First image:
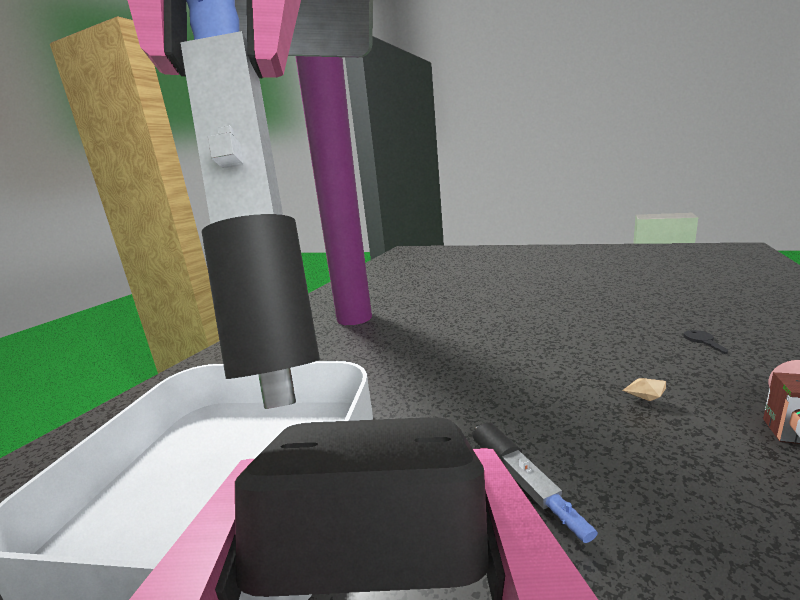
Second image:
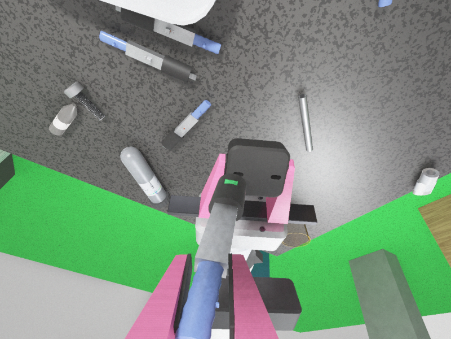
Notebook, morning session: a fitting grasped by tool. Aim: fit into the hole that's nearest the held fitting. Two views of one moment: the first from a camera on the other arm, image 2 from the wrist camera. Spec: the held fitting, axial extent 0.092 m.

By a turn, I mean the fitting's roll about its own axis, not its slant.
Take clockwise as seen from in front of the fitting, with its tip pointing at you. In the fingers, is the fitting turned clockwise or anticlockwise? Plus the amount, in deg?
7 deg anticlockwise
